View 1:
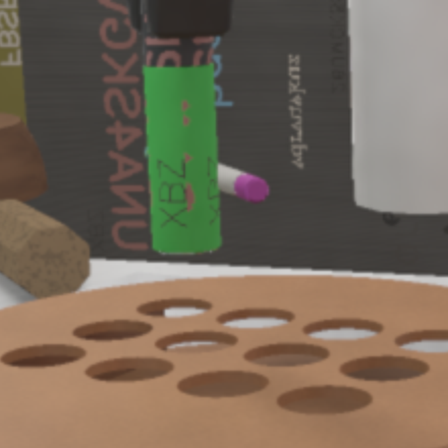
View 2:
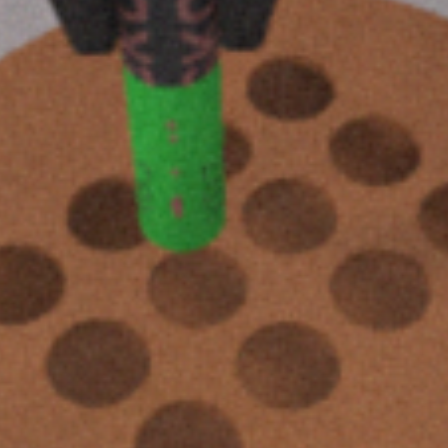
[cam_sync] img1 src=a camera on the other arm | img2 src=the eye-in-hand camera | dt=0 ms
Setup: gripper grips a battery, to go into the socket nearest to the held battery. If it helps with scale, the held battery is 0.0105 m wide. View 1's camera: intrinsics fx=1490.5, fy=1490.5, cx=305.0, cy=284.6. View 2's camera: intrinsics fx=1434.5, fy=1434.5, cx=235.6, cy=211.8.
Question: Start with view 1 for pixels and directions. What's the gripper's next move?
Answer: Shift the battery 0.001 m to the near side. Then guide it straight in.

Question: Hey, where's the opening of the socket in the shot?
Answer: (196, 341)

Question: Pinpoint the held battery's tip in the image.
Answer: (187, 248)

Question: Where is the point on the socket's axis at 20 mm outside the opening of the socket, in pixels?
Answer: (190, 216)

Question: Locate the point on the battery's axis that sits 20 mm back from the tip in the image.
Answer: (181, 119)

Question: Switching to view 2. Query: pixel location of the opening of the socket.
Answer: (197, 286)

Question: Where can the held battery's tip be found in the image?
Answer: (183, 219)

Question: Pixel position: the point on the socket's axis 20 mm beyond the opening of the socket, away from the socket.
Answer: (191, 187)

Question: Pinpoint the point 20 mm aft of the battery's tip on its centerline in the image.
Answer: (174, 106)

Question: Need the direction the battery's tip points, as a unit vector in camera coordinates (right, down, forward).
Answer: [0.02, 0.63, 0.78]

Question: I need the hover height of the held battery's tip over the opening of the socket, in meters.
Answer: 0.015 m

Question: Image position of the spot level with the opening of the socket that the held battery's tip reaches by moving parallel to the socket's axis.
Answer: (188, 289)

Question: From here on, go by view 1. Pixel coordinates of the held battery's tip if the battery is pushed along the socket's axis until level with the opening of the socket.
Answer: (191, 340)
